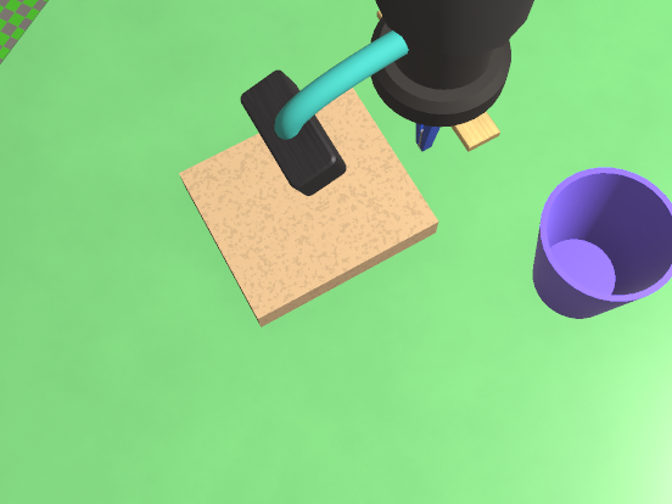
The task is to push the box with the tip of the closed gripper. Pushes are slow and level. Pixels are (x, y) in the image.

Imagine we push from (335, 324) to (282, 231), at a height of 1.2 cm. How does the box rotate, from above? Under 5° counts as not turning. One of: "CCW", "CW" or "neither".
CW
